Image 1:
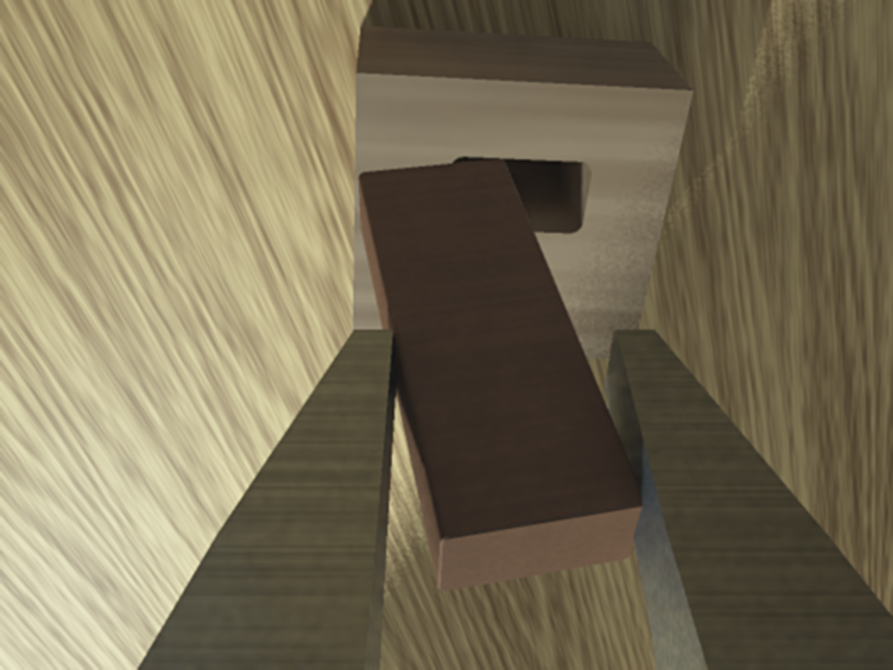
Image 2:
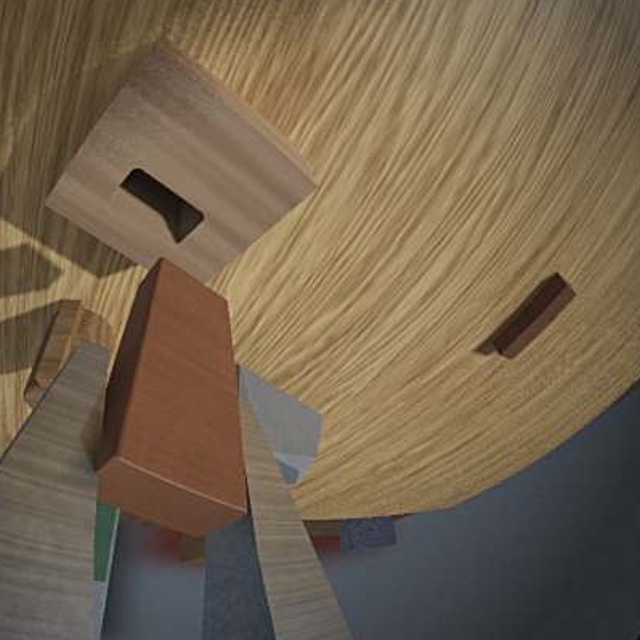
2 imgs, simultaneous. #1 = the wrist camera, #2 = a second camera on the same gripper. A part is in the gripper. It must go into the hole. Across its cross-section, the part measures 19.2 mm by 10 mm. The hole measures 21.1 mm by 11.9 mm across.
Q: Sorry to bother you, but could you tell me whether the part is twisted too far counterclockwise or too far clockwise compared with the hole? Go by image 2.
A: Counterclockwise
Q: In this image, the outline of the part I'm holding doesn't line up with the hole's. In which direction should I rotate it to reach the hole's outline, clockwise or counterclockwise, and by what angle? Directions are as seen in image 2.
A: Clockwise, 4°.
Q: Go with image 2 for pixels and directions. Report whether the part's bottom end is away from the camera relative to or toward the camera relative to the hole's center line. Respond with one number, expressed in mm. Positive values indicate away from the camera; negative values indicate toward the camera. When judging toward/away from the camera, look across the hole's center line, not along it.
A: 12.9
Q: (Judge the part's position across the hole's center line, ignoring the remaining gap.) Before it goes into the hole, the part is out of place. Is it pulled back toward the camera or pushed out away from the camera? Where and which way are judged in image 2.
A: Pushed out
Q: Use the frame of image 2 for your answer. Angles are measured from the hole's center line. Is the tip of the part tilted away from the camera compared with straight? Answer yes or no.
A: yes
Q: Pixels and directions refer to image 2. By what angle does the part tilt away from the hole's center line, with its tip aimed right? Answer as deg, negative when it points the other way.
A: 1
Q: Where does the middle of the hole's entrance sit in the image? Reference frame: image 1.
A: (518, 196)
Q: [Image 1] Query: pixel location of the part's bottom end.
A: (431, 195)
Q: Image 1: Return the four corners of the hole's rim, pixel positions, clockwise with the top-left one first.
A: (451, 155), (593, 162), (581, 234), (445, 229)
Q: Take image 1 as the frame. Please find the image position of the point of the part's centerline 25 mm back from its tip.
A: (474, 332)
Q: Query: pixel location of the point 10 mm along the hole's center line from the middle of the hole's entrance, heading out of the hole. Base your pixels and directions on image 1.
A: (527, 226)
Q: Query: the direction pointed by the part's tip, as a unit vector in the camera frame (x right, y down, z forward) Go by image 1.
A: [-0.20, -0.72, 0.66]
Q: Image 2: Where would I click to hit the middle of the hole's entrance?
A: (157, 207)
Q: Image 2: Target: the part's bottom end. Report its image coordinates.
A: (183, 294)
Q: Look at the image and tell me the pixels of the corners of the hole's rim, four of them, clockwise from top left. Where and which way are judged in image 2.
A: (135, 165), (207, 216), (176, 246), (107, 200)
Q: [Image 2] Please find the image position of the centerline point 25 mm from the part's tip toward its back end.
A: (177, 363)
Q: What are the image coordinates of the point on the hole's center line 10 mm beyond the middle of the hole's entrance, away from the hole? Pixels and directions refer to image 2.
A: (152, 232)
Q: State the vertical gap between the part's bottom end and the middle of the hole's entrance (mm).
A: 14.7
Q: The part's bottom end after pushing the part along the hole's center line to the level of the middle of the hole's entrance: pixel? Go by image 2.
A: (186, 254)
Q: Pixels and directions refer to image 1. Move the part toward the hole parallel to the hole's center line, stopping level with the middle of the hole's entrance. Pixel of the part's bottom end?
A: (427, 151)
